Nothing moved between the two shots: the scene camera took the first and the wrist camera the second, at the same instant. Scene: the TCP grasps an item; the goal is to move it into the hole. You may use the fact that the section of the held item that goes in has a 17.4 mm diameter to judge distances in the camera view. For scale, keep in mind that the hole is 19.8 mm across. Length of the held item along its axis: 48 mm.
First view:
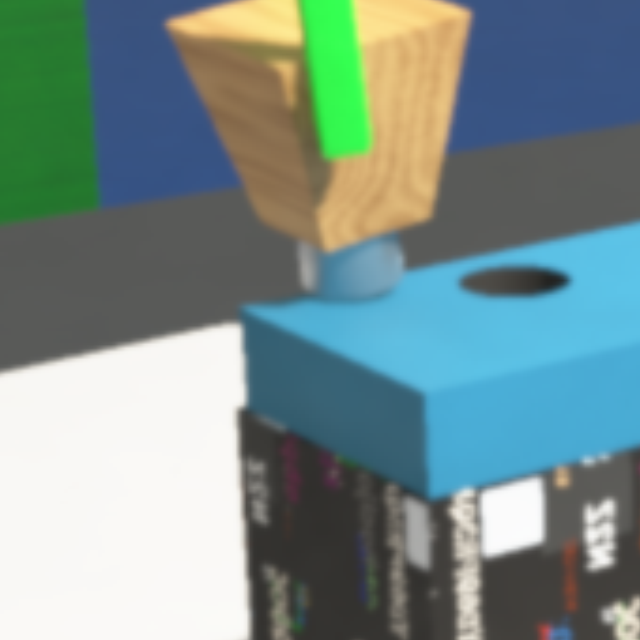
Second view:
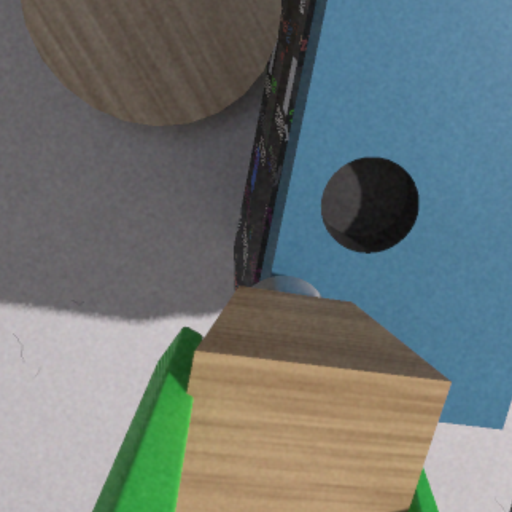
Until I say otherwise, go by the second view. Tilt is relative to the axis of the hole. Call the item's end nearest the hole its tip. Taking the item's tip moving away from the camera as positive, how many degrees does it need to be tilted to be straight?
6°
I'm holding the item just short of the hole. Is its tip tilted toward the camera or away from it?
Toward the camera.
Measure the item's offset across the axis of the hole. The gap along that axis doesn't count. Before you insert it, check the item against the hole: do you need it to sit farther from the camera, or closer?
Closer
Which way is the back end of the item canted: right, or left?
It's canted left.
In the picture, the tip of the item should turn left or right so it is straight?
left
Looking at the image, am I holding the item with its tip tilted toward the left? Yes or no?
No
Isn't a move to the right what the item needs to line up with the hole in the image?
Yes
